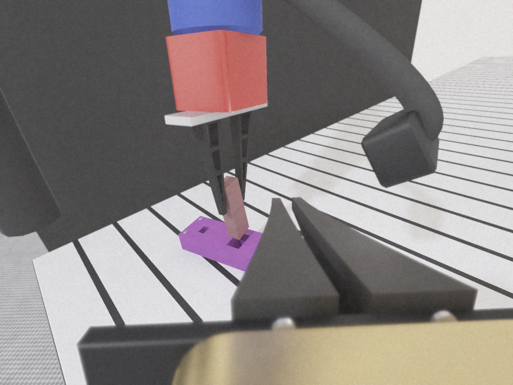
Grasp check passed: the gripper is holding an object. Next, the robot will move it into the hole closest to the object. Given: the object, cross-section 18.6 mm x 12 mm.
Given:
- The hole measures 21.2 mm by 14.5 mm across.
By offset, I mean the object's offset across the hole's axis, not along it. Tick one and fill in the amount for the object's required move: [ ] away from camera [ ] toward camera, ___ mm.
Toward camera, 3.2 mm

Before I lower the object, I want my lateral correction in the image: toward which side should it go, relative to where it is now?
The left.

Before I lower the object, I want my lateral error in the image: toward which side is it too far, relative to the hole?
The right.

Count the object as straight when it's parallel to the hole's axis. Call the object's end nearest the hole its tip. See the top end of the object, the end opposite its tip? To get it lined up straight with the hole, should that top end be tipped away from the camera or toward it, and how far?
Away from the camera, 6 degrees.

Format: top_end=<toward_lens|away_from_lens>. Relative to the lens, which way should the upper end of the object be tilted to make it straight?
top_end=away_from_lens

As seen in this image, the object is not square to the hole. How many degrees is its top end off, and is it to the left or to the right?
5 degrees, to the left

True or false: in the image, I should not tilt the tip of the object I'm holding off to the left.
False
